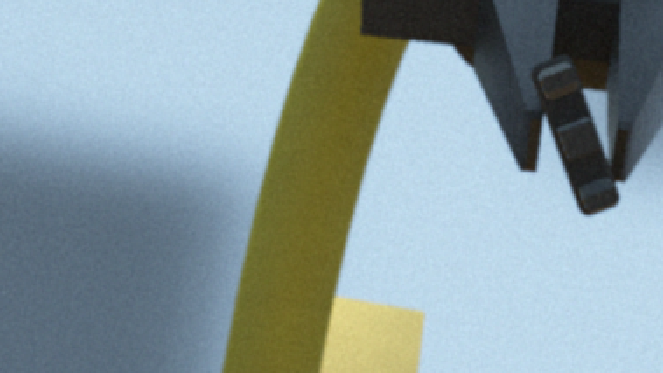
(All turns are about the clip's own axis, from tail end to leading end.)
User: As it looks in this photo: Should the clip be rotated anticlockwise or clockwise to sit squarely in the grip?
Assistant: Clockwise
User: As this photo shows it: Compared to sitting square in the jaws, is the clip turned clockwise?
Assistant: No
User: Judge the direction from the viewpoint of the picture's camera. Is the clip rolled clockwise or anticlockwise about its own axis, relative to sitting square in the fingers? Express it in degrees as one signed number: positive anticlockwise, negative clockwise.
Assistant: 27
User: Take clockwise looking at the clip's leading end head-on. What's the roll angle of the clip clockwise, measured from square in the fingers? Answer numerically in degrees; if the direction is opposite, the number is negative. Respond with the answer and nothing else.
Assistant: -27
